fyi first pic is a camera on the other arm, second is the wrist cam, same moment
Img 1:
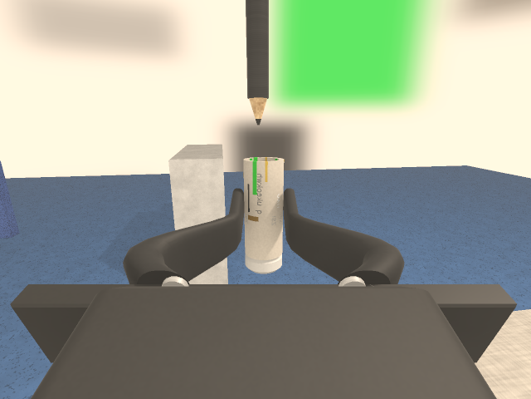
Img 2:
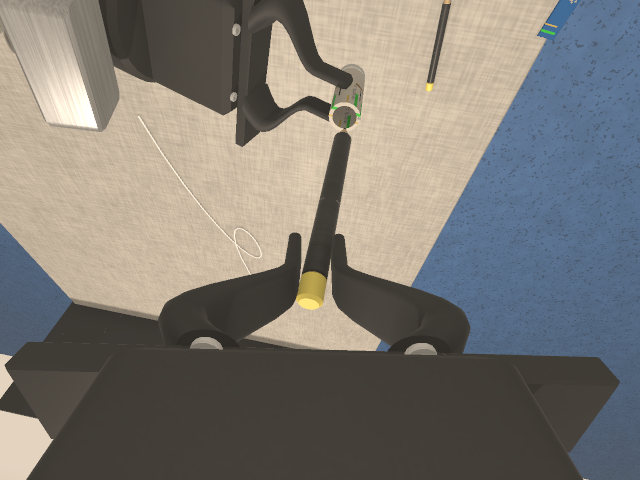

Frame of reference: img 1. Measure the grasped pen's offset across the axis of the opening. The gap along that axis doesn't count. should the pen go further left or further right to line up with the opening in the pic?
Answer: further right
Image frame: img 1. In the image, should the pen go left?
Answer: No
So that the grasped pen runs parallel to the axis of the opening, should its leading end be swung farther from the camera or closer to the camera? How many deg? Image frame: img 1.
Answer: 1.1° closer
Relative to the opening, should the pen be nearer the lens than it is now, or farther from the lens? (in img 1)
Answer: Nearer
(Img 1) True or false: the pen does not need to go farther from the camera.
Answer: True
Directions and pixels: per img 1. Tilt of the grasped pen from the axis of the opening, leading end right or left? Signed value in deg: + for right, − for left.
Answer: +0.4
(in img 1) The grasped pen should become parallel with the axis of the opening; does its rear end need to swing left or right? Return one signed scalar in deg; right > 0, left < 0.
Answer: +0.4
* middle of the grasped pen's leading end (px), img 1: (258,125)
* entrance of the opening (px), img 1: (263,159)
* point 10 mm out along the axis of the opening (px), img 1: (263,132)
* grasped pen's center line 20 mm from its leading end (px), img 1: (257,67)
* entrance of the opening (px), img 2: (344,117)
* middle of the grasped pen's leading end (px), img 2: (344,128)
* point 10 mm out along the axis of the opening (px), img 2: (342,128)
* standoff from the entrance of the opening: 12.6 mm
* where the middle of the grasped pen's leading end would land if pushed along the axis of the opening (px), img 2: (347,114)
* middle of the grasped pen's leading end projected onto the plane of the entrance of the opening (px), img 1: (258,159)
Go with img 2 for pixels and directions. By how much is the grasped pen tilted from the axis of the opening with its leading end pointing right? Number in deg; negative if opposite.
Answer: +1.0
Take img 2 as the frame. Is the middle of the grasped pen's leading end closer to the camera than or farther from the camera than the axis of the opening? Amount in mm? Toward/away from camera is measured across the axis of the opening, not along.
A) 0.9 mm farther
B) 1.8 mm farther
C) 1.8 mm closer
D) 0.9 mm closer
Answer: C
